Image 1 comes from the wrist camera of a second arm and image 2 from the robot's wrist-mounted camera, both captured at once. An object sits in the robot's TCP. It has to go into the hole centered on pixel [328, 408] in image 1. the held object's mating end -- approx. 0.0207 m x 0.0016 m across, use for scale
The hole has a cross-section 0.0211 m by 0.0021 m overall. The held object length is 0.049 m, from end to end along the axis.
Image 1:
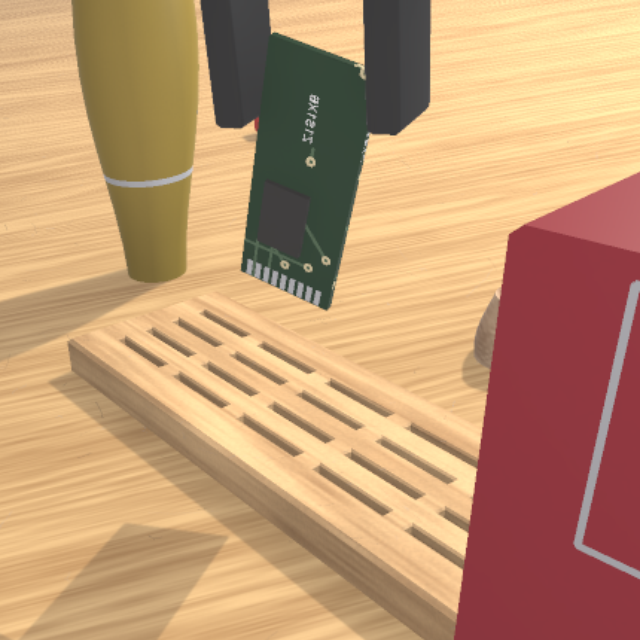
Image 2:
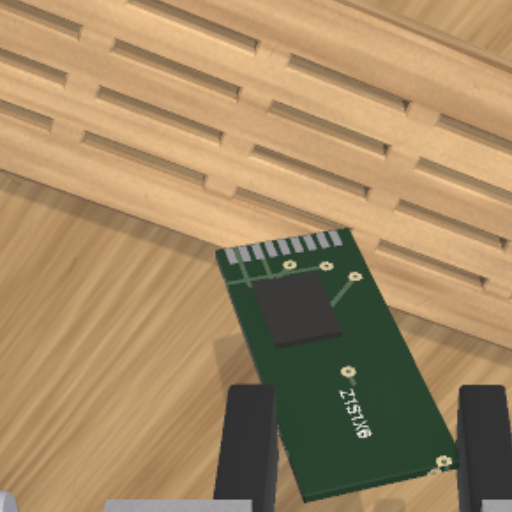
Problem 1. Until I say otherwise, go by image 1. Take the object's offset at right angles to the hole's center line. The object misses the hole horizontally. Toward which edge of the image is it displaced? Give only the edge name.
left

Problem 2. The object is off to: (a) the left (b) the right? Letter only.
a

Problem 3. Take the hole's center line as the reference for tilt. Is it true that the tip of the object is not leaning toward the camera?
Yes

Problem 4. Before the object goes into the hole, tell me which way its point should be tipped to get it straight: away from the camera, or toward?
Toward

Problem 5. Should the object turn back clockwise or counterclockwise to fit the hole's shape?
clockwise

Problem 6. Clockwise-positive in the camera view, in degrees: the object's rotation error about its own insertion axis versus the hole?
-23.3°

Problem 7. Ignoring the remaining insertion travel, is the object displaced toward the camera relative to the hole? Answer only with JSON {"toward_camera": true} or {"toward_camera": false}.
{"toward_camera": true}

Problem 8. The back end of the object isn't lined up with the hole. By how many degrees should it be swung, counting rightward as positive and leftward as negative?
-8.5°

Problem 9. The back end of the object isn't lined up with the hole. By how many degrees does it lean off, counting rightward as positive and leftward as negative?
+8.5°

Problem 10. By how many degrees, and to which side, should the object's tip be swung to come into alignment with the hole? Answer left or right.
8.5 degrees, right
